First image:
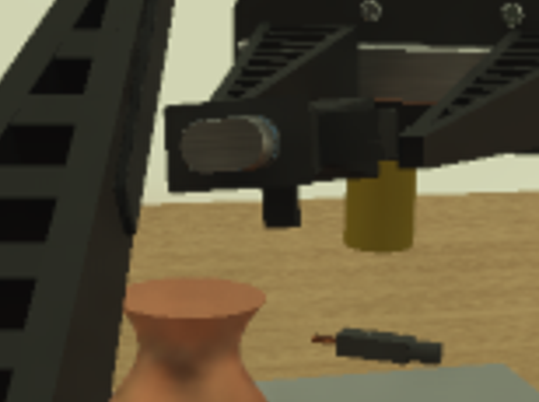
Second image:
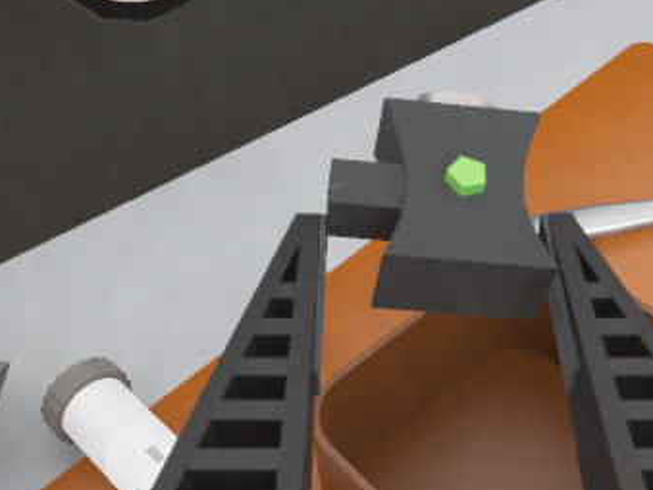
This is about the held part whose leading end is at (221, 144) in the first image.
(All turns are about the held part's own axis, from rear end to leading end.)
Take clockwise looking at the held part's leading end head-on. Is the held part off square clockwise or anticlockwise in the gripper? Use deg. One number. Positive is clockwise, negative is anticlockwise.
-7

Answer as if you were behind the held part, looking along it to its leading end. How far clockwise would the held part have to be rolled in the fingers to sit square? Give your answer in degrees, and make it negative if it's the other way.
-7

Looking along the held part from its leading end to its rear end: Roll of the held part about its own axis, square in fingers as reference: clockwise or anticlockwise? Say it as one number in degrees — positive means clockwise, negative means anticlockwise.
-7
